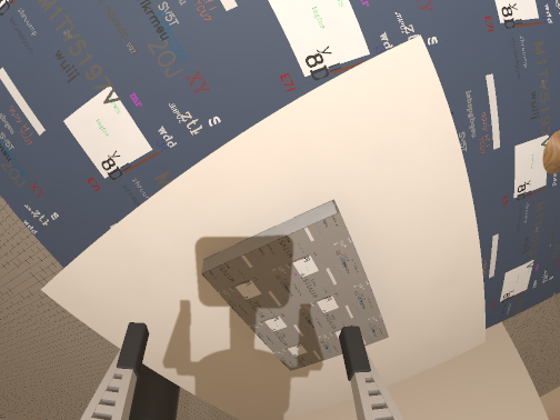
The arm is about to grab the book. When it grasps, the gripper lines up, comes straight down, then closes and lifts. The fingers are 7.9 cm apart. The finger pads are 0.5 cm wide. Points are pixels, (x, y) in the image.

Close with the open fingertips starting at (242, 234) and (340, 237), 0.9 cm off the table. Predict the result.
A finger hits the book on the way in.
